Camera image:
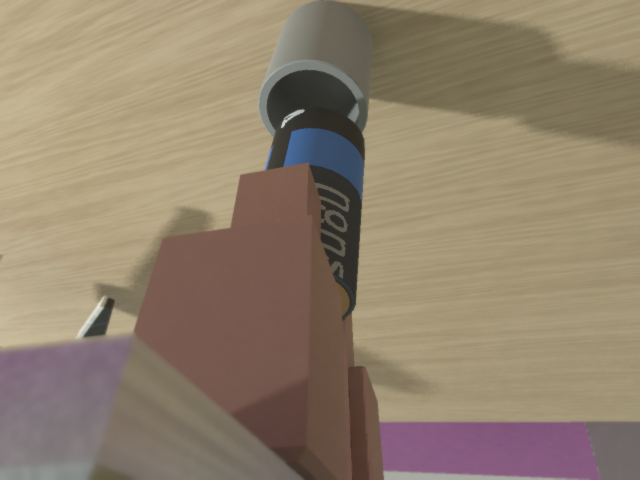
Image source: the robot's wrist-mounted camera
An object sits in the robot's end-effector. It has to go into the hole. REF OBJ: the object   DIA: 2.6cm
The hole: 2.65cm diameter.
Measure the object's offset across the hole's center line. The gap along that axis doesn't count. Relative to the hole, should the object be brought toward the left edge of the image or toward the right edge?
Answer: It should be brought toward the left edge.
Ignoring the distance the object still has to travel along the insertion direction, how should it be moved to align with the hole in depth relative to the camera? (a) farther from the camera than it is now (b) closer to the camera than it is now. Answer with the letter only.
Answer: b
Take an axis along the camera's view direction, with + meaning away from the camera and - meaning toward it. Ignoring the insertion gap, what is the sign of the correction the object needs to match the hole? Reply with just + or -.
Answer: -
